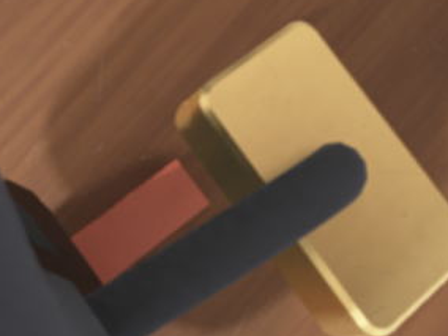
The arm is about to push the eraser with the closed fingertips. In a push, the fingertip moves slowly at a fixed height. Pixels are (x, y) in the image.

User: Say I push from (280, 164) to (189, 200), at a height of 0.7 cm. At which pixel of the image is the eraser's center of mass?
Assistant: (138, 222)

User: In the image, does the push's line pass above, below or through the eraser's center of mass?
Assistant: Through it

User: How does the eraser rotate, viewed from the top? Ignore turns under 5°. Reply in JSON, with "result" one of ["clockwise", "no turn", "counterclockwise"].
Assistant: {"result": "no turn"}
